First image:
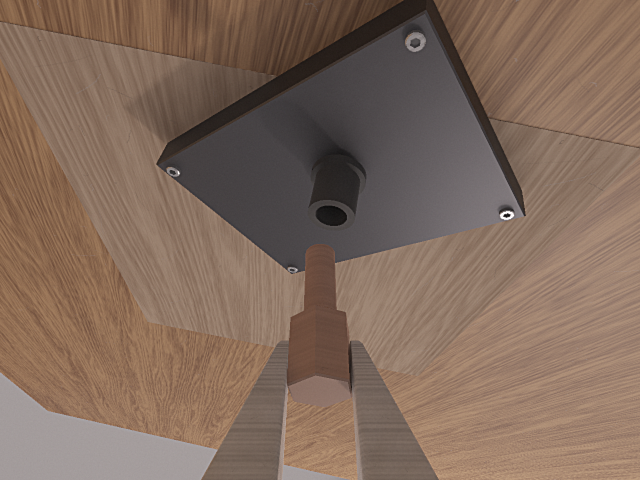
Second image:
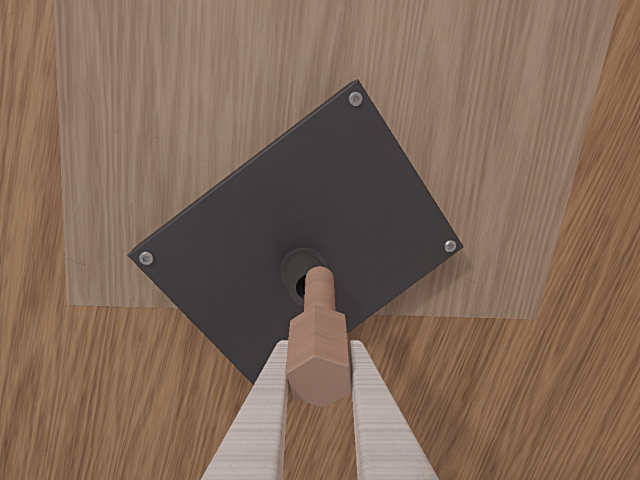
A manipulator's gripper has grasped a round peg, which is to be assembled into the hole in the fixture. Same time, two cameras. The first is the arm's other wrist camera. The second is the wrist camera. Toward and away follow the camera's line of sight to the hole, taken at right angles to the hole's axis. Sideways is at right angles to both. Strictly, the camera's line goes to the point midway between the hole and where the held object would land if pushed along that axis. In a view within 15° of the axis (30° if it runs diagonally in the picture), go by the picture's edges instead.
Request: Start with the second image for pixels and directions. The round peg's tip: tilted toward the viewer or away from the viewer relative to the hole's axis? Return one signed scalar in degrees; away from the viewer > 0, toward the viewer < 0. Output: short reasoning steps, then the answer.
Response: Tip at [319, 278]
50 mm back along its center line: [319, 381]
If it were straight, that would be at [351, 348]
The difference has a component of 20.3 px away from the viewer
At about 3.37 px/mm, that's 20.3 / 3.37 = 6.0 mm
Its rear end leans asin(6.0 / 50) = 7° that way, so its tip points toward the viewer
So: -7
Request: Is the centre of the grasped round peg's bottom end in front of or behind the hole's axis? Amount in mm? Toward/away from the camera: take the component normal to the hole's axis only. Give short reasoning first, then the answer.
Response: The second image: tip at [319, 278], hole at [310, 287]
The first image: tip at [320, 254], hole at [331, 216]
Let g be the gap along the axis, d the offset away from the second image's camera, and s the offset to the right in the second image
s ≈ 4.6 mm
In the second image it looks -1.6 mm out along the axis: 0.4 g + 0.92 d - 0.03 s = -1.6
In the first image it looks 13.8 mm out along the axis: 0.78 g - 0.56 d + 0.28 s = 13.8
Solving: g = 11.4 mm, d = -6.5 mm
So: 6.5 mm in front
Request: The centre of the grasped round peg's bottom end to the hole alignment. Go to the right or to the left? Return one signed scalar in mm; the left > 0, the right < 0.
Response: 4.6
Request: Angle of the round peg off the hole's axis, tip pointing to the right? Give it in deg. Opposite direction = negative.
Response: 12
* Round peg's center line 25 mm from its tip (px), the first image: [320, 312]
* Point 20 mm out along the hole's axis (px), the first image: [322, 263]
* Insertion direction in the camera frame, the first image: [0.16, -0.80, 0.57]
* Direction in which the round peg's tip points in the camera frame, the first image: [0.00, -0.69, 0.72]
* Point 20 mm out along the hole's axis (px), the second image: [318, 308]
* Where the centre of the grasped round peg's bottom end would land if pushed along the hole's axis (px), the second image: [315, 268]
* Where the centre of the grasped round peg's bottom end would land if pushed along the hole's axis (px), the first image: [325, 228]
